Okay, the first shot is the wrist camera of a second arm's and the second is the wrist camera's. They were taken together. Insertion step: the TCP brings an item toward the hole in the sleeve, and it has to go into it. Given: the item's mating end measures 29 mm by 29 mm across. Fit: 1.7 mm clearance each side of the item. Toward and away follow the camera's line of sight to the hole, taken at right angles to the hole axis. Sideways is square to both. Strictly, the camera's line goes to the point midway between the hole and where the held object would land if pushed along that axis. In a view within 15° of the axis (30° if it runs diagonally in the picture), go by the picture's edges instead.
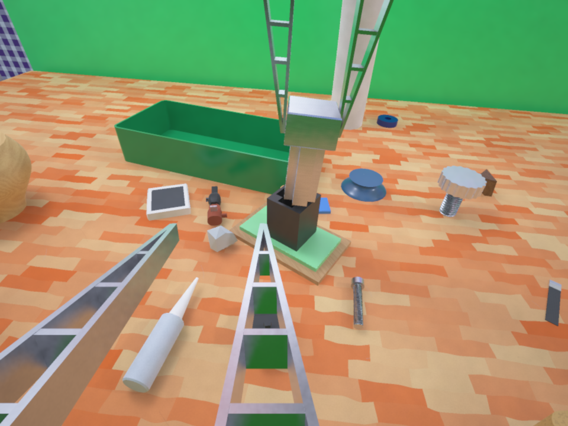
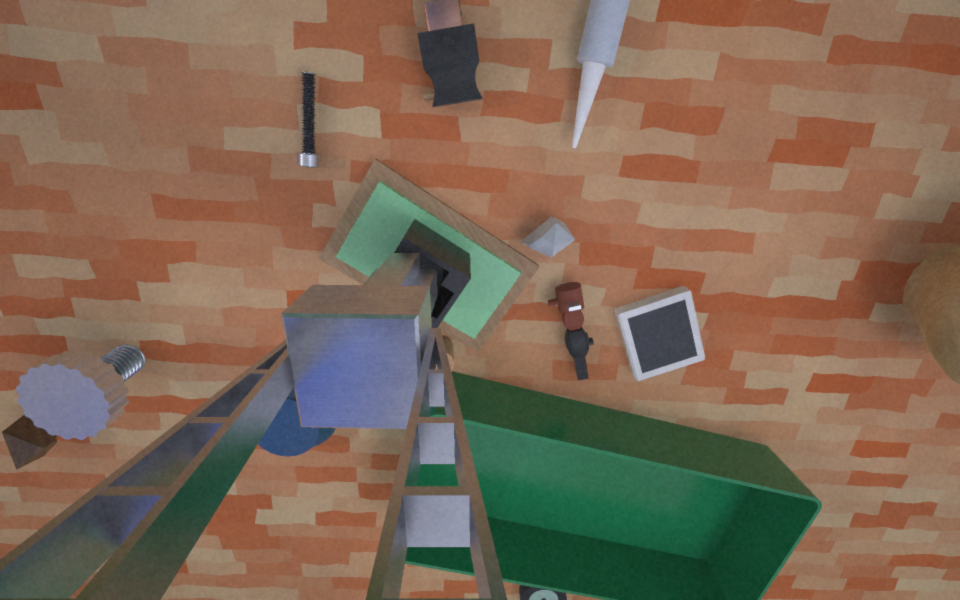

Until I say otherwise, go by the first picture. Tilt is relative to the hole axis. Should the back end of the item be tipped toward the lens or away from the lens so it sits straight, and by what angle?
Toward the lens, 2°
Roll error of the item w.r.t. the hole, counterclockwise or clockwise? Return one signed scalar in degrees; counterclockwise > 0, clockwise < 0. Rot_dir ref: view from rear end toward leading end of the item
34
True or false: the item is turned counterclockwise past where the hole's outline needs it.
True
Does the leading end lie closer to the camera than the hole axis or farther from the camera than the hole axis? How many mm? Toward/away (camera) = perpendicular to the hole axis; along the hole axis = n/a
Closer, 5.1 mm
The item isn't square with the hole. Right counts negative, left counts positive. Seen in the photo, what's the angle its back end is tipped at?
-4°
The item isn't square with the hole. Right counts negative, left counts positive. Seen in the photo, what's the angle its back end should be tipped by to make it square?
4°
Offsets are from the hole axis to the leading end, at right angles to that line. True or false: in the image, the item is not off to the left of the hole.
True
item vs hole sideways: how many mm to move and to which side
4.7 mm, left
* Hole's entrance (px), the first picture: (294, 196)
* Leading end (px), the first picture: (299, 196)
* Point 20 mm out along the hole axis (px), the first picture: (295, 179)
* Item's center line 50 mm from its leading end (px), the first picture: (307, 148)
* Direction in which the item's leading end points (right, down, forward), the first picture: [-0.12, 0.80, 0.59]
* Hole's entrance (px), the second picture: (417, 289)
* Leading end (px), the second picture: (407, 282)
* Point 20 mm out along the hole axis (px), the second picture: (413, 303)
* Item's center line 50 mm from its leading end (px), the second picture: (382, 325)
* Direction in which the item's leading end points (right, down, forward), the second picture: [0.04, -0.37, 0.93]
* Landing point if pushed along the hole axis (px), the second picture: (407, 279)
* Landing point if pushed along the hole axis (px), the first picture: (299, 199)
